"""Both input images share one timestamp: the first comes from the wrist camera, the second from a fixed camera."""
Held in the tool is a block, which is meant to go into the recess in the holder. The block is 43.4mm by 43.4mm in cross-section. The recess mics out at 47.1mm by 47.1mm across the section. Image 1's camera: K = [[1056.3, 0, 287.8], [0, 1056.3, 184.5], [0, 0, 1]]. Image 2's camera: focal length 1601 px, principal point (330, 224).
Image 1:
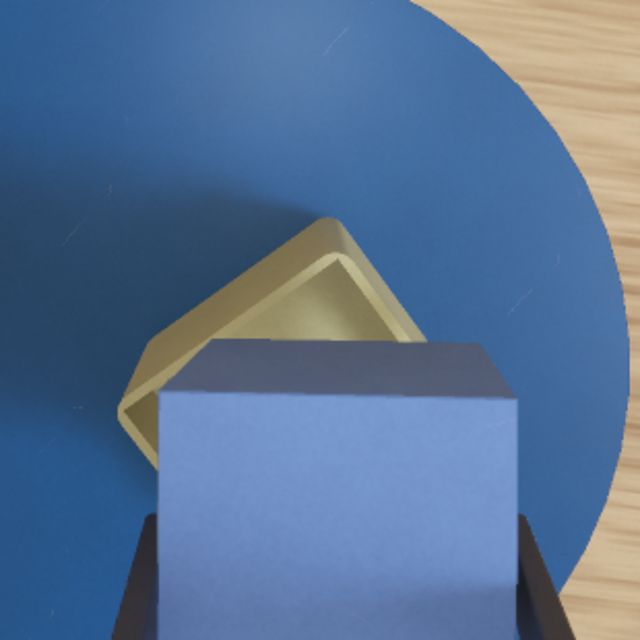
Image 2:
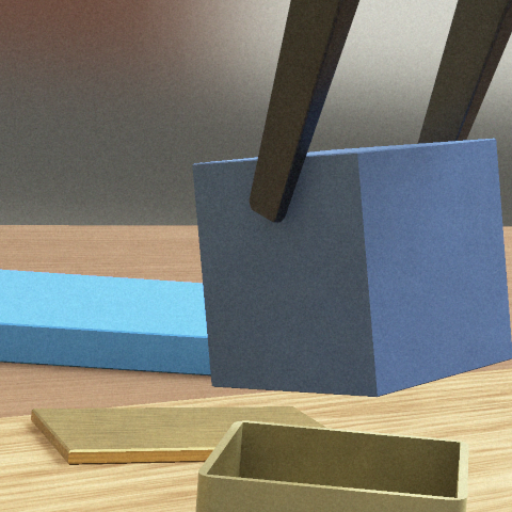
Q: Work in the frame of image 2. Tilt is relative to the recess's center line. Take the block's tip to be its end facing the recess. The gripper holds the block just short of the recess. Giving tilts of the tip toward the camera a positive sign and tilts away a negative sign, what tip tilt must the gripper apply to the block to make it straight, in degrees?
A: -2°
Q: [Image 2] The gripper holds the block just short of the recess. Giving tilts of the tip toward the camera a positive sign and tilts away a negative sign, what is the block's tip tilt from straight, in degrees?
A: +2°
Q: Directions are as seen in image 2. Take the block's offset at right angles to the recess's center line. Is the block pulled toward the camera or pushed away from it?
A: pushed
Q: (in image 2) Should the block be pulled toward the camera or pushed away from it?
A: pulled
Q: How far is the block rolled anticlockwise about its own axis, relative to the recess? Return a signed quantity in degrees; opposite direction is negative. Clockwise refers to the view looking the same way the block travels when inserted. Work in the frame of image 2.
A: -36
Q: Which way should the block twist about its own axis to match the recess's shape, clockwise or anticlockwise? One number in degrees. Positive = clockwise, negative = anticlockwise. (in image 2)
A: -36
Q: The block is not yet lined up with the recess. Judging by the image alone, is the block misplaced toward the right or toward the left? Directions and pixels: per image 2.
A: Toward the right
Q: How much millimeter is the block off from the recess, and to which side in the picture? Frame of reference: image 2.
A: 3.1 mm to the right
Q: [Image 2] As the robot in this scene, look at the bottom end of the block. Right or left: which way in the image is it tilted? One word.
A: right
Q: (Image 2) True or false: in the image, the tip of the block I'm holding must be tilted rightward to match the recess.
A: False
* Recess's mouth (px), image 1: (307, 438)
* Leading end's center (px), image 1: (343, 473)
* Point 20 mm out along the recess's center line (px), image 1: (309, 485)
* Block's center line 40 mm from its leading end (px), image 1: (335, 559)
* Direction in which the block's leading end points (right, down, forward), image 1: [0.08, 0.00, 1.00]
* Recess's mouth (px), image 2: (341, 457)
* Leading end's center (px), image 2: (363, 373)
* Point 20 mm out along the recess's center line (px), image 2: (349, 358)
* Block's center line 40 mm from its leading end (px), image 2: (347, 176)
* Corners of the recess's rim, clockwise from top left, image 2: (242, 422), (460, 442), (457, 498), (206, 474)
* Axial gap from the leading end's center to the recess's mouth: 16.5 mm
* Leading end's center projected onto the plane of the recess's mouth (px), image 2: (357, 452)
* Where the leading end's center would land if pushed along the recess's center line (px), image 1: (339, 435)
